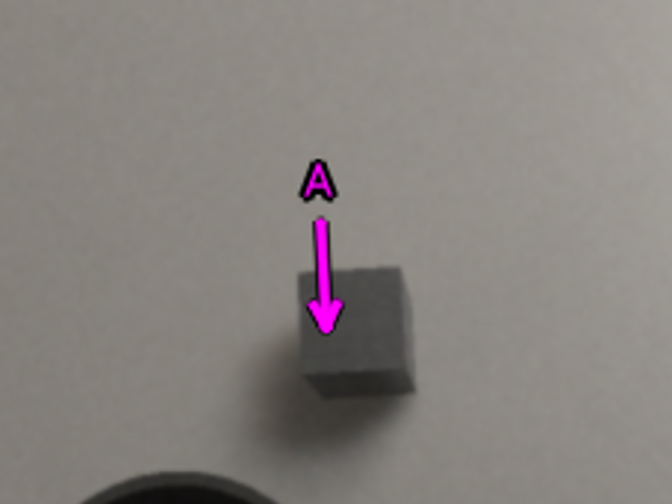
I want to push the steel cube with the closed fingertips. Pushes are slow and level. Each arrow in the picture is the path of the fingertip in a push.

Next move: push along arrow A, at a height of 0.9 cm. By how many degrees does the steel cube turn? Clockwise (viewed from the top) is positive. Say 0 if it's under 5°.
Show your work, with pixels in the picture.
The push goes from (320, 222) to (326, 327).
In the picture, it goes mostly down.
The center of mass is at (360, 336). Projected to the push's height, it's at (363, 343).
The push's line passes left of the center of mass.
Pushing down, left of the center of mass, turns it counterclockwise.
Answer: -26
